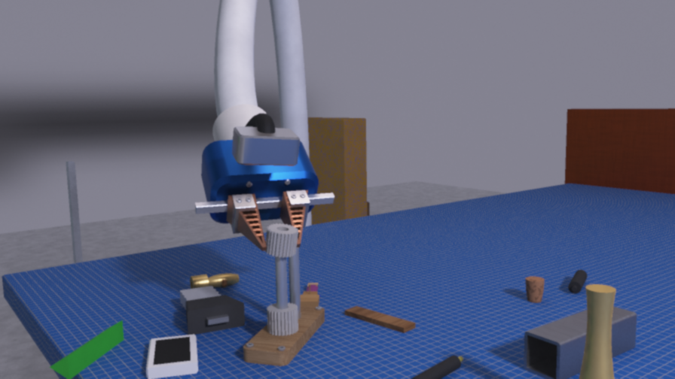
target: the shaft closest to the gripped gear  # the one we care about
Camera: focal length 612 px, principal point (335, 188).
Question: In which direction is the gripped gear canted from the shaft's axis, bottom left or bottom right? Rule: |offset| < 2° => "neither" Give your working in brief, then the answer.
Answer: Bottom at (280, 251)
10 mm back along its center line: (281, 240)
If it were straight, that would be at (279, 239)
The difference has a component of 1.7 px right
At about 1.23 px/mm, that's 1.7 / 1.23 = 1.4 mm
Its rear end leans asin(1.4 / 10) = 8° that way, so its bottom points left
Answer: Left
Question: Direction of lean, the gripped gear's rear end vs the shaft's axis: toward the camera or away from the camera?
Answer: Toward
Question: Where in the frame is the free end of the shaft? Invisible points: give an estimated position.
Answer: (280, 256)
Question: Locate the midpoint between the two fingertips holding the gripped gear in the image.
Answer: (281, 247)
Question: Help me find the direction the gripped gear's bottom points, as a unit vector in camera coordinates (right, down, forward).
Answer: [-0.13, 0.96, 0.26]
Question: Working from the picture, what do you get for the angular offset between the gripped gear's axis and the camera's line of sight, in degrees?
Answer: 68
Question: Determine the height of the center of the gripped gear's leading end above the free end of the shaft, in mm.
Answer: 3.9
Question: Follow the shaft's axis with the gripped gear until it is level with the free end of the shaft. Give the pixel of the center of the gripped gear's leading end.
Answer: (280, 256)
